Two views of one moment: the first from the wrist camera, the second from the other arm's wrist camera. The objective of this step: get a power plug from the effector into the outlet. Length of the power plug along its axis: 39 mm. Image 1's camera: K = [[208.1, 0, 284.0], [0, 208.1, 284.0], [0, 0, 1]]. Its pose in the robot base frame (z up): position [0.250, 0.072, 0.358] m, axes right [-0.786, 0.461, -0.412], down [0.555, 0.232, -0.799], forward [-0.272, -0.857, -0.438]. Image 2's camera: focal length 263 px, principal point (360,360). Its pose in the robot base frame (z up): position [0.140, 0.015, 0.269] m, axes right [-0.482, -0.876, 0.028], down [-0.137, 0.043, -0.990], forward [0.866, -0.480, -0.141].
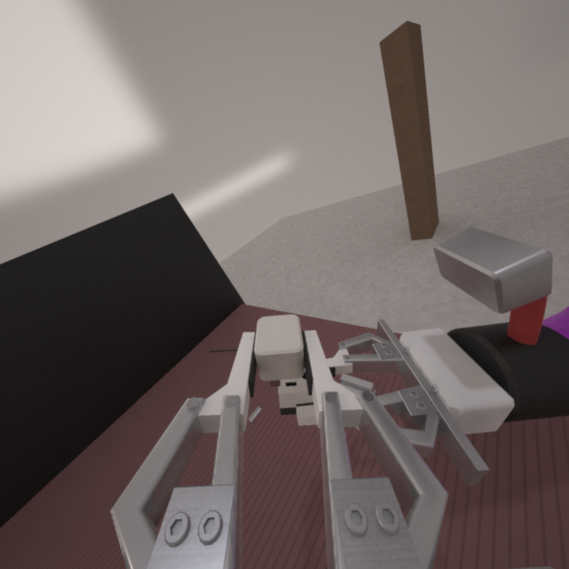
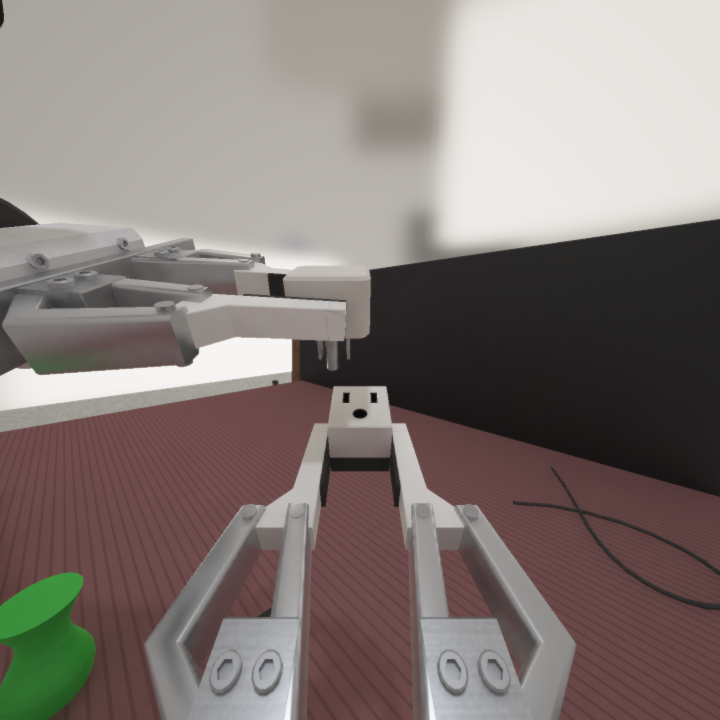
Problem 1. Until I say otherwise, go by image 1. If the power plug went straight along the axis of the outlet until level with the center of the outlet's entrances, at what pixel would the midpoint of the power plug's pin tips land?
(284,391)
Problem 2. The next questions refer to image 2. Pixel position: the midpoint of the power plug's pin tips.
(334,362)
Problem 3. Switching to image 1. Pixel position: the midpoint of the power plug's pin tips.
(283,376)
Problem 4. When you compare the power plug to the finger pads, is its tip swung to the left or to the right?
right
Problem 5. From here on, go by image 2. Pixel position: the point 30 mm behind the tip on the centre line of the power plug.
(330,294)
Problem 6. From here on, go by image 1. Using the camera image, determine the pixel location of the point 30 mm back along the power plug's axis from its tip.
(279,342)
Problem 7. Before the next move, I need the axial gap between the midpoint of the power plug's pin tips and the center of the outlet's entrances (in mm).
16.0 mm
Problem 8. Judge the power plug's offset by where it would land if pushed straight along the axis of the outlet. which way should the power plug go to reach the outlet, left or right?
right
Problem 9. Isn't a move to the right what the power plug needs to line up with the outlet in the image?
Yes
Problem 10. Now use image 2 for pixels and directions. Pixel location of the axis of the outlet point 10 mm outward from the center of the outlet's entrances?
(359,386)
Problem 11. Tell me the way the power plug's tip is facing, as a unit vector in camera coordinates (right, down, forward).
[0.00, 0.88, 0.47]
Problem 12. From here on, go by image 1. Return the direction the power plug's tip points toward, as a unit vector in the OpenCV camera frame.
[0.07, 0.87, 0.50]
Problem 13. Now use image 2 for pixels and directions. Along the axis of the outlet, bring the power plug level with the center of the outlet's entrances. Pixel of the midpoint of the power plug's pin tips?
(335,391)
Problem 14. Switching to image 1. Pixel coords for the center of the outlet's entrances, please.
(297,375)
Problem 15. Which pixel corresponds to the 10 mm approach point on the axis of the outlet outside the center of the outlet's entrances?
(297,366)
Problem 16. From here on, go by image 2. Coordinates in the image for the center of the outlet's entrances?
(359,404)
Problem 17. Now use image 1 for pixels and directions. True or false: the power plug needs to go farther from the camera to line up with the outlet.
True
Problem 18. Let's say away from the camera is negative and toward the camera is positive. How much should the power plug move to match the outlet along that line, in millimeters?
-11.7 mm
